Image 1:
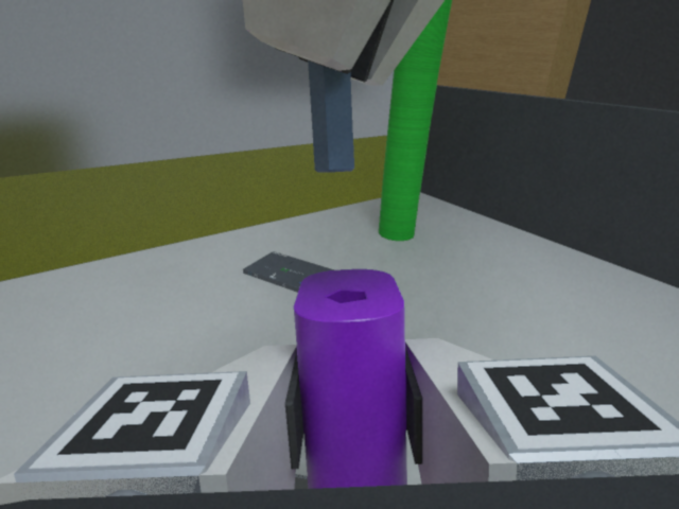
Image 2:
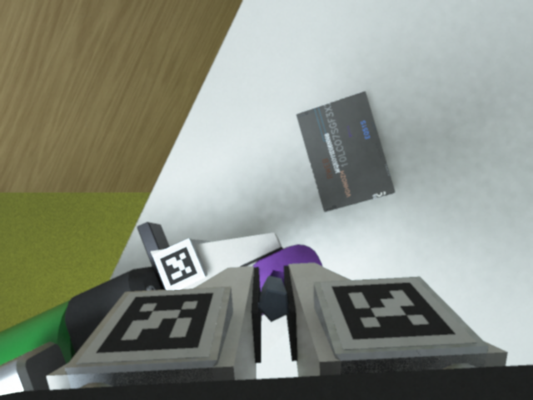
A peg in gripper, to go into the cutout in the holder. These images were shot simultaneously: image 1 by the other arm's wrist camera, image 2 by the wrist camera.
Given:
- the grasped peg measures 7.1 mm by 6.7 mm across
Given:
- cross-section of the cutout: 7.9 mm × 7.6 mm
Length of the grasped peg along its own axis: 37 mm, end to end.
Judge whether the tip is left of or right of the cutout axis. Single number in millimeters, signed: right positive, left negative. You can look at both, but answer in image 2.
-2
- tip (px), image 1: (336, 171)
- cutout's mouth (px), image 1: (347, 295)
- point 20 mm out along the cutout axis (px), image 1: (342, 187)
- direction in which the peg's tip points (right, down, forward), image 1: [0.05, 0.97, 0.22]
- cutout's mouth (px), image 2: (277, 279)
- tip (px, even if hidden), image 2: (272, 286)
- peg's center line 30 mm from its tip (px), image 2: (273, 300)
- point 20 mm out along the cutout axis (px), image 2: (279, 285)
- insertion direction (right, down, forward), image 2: [0.01, 0.15, 0.99]
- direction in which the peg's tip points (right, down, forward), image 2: [0.01, 0.15, 0.99]
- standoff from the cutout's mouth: 23 mm
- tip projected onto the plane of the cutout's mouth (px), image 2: (272, 279)
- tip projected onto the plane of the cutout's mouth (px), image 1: (343, 299)
